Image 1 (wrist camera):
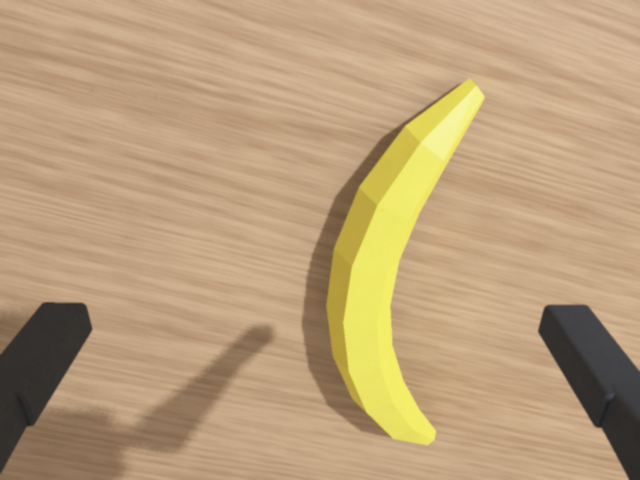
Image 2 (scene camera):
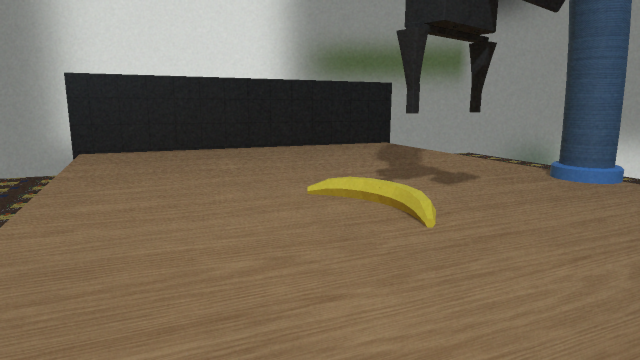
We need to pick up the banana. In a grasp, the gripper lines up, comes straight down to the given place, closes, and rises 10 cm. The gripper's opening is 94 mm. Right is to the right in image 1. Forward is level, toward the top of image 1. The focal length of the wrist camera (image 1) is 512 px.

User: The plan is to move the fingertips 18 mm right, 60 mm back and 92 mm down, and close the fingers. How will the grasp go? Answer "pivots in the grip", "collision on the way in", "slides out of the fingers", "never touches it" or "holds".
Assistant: holds
